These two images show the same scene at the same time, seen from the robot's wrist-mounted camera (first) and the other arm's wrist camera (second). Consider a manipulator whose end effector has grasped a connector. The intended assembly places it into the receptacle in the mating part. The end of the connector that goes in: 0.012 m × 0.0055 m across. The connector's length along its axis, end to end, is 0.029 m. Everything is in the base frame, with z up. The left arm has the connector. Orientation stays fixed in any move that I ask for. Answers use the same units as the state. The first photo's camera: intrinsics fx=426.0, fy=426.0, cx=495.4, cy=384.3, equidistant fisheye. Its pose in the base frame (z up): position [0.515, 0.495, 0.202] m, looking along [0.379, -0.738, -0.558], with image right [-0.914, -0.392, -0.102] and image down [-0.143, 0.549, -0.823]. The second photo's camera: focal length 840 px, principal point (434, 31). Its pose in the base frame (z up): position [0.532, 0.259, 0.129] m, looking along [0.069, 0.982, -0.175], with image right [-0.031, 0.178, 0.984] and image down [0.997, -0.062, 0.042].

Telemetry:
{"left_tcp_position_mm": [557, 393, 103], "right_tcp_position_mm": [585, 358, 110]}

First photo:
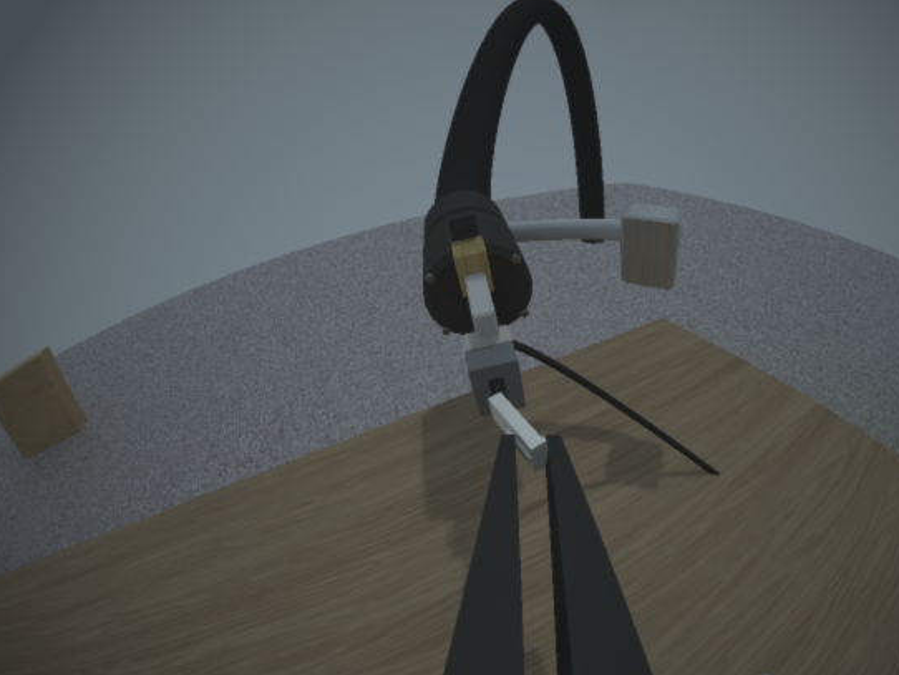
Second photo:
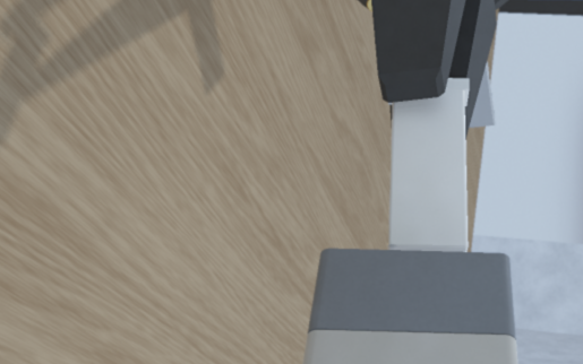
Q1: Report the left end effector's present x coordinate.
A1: 557 mm
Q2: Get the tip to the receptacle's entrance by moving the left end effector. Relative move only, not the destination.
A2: [3, -9, 0]
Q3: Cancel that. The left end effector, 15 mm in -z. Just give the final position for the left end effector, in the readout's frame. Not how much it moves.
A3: [557, 393, 88]
